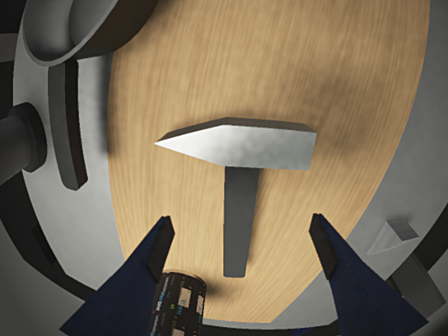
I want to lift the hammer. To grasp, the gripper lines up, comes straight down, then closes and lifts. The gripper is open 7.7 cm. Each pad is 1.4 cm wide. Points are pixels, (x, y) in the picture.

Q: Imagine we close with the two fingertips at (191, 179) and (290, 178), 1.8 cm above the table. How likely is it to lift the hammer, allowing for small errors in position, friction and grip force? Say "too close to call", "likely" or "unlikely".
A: too close to call
